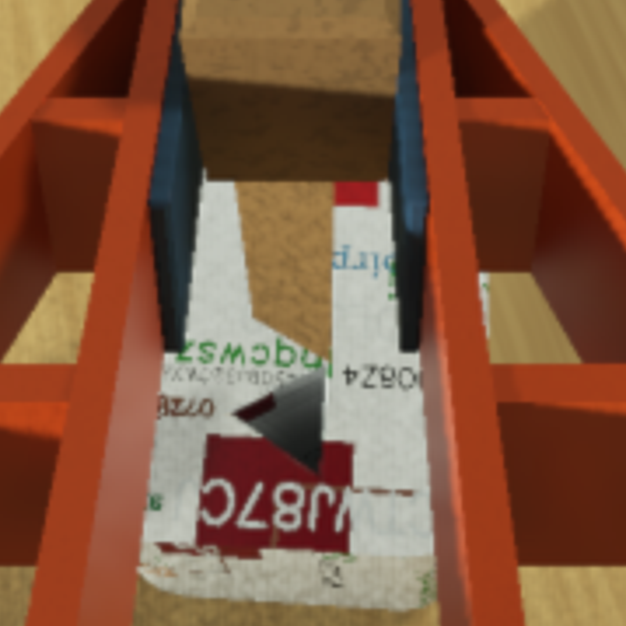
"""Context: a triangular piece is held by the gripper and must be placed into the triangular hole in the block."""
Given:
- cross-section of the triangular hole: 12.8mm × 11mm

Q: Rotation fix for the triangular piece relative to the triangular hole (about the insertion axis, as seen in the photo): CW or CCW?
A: CW

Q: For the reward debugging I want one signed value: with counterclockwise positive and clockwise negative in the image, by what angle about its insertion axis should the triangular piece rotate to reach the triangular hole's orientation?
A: -4°

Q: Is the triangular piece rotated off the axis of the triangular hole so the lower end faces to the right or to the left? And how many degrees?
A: 2 deg left

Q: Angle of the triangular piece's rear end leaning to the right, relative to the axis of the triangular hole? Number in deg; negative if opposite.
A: 2

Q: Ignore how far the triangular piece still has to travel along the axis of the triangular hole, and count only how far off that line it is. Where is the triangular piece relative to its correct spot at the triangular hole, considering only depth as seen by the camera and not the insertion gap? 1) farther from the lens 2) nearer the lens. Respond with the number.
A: 1

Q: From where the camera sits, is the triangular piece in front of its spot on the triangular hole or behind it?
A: behind

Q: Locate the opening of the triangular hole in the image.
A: (291, 415)

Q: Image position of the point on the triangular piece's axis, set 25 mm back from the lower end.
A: (302, 236)

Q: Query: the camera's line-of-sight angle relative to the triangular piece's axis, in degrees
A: 18

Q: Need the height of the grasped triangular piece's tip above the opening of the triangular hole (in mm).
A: 9.6

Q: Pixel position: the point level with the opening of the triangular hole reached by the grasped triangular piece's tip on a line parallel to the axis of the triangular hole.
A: (308, 345)

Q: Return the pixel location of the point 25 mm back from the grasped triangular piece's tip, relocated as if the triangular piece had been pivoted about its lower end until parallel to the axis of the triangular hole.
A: (291, 234)
